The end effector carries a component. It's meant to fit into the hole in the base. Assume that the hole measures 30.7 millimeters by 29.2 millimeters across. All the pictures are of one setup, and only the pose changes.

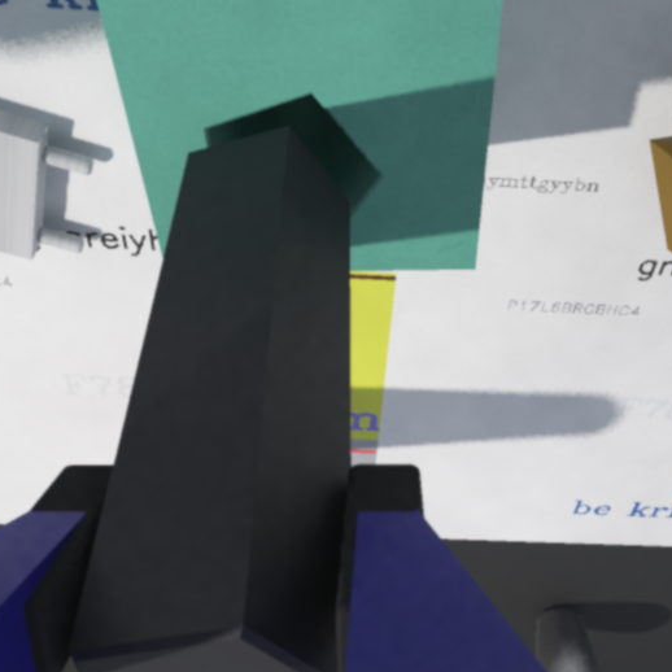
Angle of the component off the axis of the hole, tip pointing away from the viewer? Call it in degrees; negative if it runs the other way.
0
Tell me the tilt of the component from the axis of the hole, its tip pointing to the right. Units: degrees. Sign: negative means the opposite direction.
-1
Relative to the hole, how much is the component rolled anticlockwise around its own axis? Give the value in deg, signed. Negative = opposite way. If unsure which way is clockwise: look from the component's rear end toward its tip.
-4
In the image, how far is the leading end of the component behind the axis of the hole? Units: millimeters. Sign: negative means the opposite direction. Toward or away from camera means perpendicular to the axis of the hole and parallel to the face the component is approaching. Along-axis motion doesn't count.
3
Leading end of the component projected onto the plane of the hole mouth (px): [265, 188]

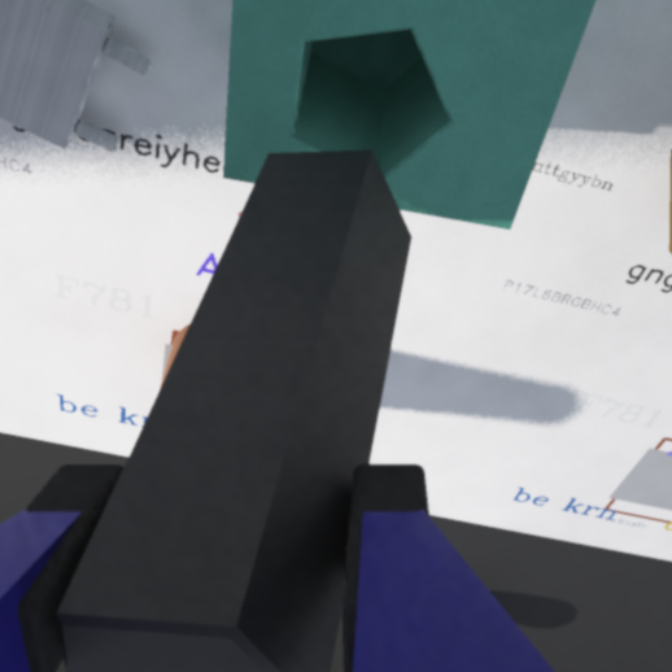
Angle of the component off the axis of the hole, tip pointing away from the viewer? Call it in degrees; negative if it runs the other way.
1
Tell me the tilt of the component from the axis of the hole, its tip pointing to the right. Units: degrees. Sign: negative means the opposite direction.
6
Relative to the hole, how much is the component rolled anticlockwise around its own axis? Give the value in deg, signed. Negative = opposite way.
-1
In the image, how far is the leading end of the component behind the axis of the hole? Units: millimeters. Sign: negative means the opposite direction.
9
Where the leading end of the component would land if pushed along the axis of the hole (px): [339, 148]

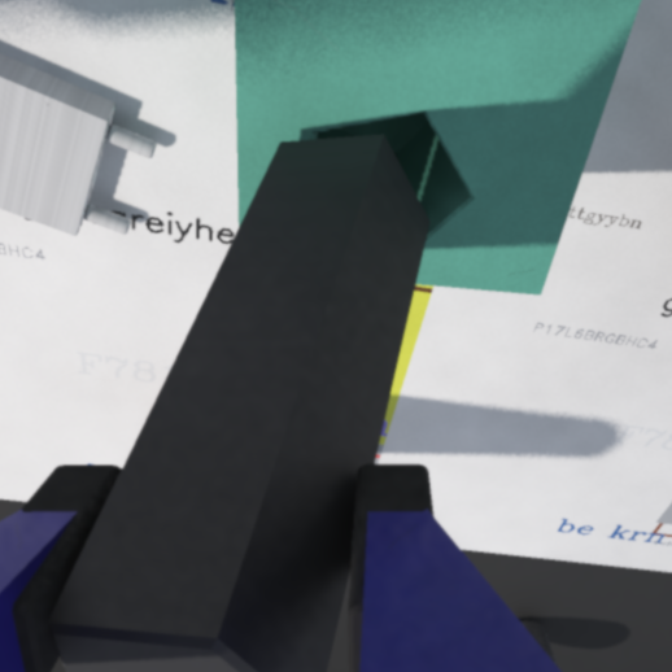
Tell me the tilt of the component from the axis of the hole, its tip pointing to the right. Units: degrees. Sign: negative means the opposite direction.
10
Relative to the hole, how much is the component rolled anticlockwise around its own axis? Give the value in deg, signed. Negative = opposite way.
-2
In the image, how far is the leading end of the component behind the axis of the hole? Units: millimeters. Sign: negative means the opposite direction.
-1
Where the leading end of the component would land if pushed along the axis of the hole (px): [347, 183]

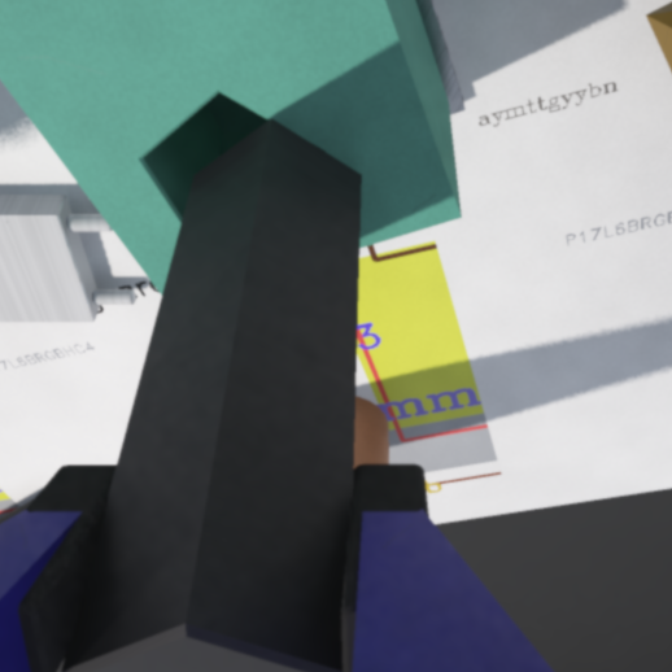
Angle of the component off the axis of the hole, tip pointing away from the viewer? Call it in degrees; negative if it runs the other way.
1
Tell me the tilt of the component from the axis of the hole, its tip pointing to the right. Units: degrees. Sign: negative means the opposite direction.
0
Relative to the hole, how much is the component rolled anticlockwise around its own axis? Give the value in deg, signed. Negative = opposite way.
-2
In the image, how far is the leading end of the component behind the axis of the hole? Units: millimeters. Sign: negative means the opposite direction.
1
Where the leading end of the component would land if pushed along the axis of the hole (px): [280, 194]

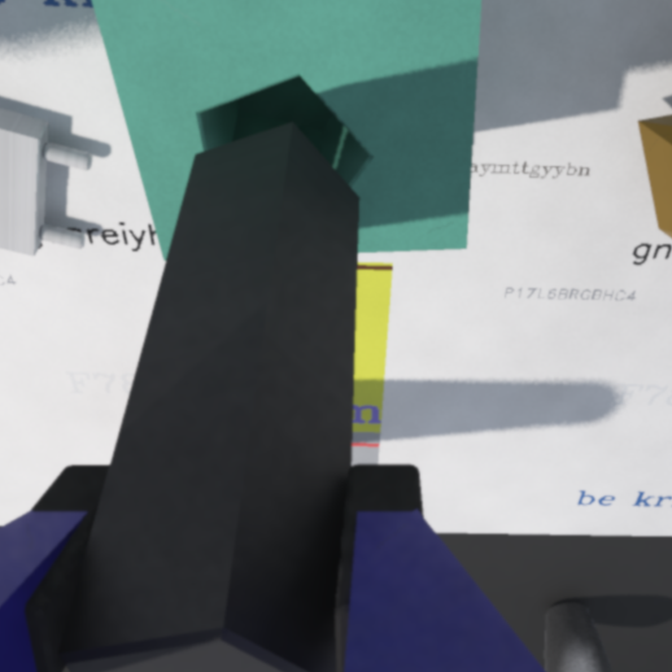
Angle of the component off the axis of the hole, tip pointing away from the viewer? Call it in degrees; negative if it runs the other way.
-1
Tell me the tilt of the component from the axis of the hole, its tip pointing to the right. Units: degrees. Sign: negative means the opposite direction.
1
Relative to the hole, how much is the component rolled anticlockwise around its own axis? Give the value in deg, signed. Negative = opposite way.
-1
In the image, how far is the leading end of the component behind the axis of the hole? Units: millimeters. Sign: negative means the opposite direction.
2
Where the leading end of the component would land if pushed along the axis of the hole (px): [277, 171]

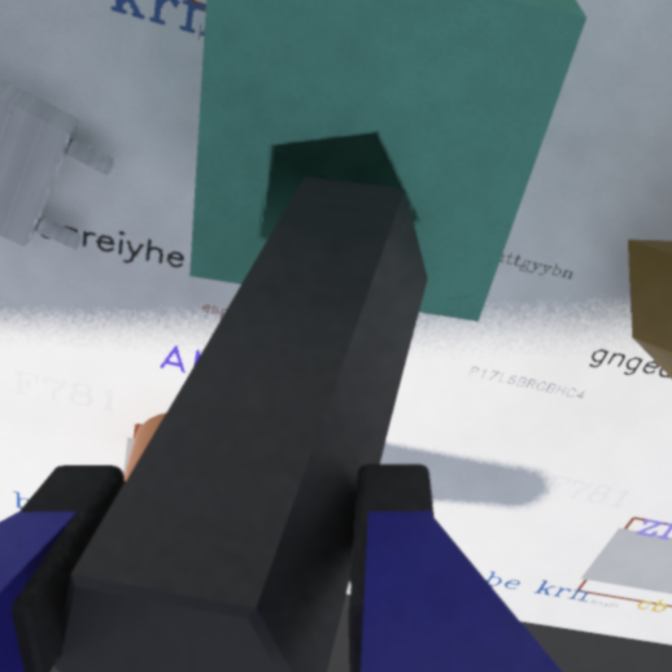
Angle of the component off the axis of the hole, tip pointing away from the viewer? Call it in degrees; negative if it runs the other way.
2
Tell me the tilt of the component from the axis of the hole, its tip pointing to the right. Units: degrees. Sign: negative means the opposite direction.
11
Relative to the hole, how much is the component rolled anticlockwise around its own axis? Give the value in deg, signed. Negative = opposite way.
-9
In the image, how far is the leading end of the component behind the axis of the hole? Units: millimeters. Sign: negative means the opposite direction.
2
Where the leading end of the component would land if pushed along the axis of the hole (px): [353, 218]

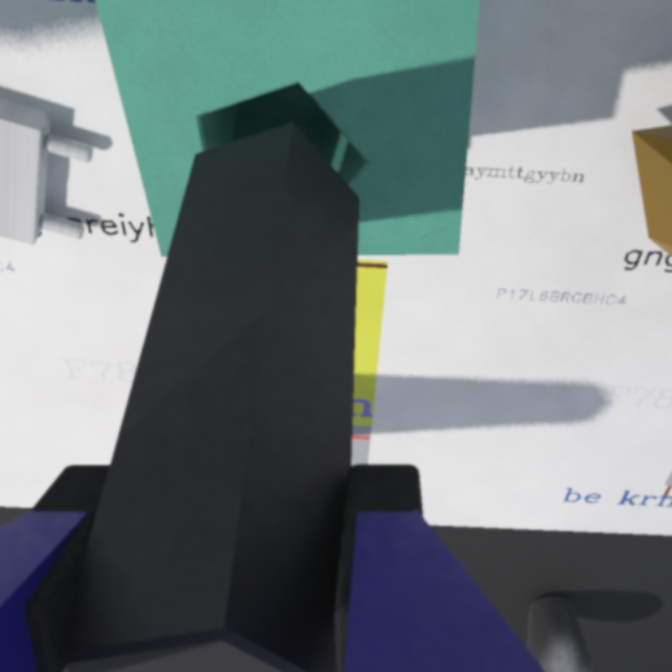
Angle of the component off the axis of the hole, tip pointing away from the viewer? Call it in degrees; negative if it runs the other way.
0
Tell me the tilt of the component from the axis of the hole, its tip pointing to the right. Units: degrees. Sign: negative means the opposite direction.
0
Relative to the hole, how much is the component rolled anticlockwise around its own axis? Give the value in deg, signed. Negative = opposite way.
0
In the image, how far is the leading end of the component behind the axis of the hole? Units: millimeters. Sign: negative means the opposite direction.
0
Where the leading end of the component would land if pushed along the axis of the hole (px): [278, 164]

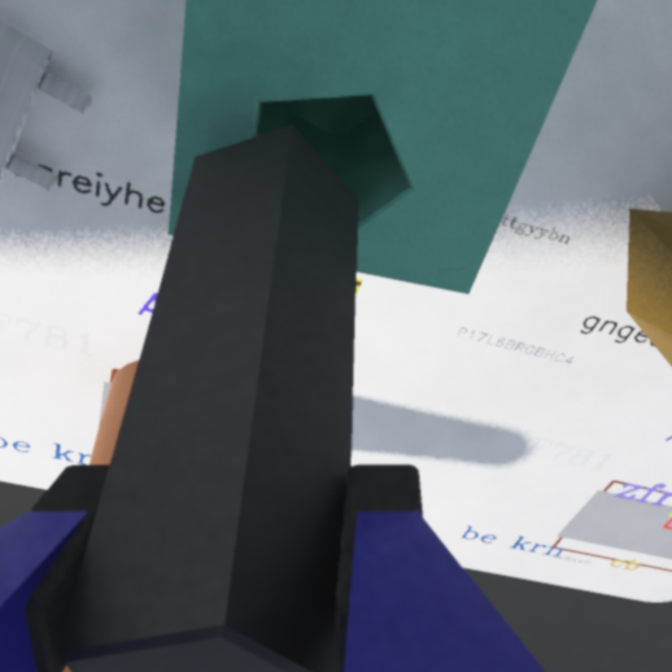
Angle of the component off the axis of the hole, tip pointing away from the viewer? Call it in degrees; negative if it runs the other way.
0
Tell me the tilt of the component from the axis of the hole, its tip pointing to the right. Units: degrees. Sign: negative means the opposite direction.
0
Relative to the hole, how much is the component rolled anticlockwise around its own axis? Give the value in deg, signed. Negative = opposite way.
15
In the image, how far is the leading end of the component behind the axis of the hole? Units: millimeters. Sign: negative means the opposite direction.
4
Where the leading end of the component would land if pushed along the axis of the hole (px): [275, 182]
